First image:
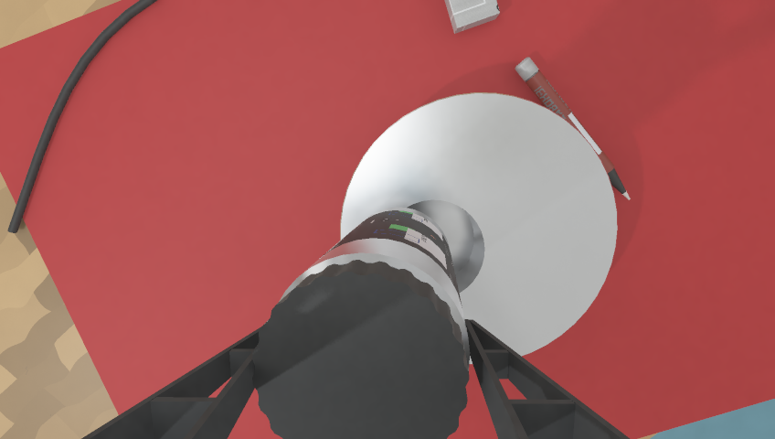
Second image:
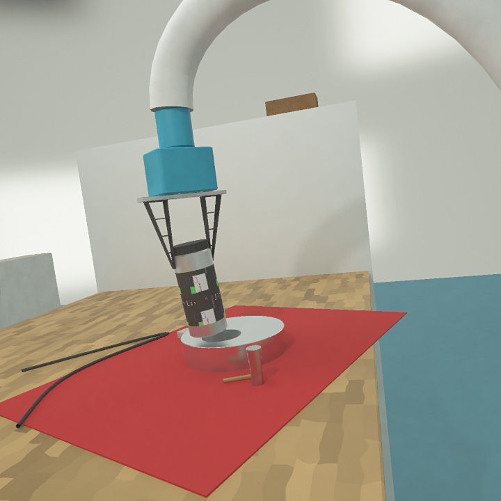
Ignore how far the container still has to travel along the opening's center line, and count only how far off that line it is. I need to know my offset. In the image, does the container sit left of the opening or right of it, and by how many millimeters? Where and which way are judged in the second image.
Left of it, 17.1 mm
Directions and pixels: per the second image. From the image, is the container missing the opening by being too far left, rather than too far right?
Yes
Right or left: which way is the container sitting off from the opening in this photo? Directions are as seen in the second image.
left
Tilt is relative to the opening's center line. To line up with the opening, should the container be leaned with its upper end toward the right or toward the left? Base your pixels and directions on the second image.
Its upper end should be leaned toward the right.
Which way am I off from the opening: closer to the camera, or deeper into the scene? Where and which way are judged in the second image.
Closer to the camera.
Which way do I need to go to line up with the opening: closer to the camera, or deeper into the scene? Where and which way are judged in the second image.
Deeper into the scene.
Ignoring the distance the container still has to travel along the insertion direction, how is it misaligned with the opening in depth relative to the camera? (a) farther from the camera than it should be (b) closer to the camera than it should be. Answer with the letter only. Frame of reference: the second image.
b
